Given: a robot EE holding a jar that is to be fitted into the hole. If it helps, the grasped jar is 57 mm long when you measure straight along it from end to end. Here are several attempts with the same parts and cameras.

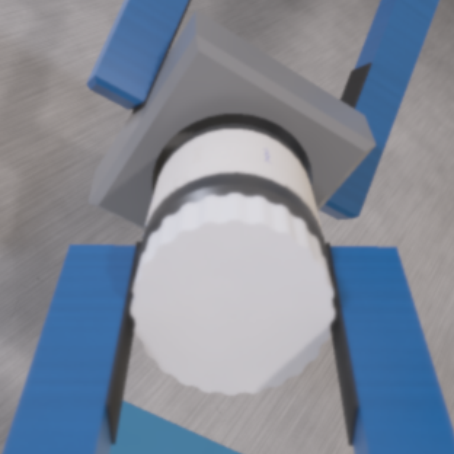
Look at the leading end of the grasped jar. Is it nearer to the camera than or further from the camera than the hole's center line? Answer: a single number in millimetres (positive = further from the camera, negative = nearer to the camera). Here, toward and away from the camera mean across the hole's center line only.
-1

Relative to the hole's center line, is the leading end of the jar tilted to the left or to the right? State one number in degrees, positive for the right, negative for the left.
1.5

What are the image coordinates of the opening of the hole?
(232, 186)

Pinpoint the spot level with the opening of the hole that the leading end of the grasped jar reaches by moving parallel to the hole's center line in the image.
(232, 183)

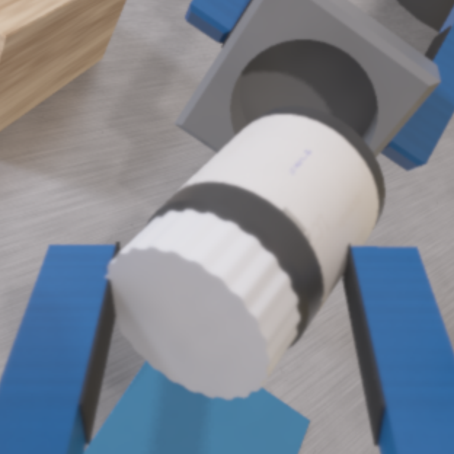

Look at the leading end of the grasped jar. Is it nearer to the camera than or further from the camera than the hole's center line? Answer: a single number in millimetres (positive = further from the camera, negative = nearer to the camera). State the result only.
2

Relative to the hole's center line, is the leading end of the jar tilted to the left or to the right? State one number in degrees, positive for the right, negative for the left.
17.6

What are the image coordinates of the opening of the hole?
(302, 113)

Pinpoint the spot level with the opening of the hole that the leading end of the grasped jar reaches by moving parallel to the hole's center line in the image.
(322, 124)
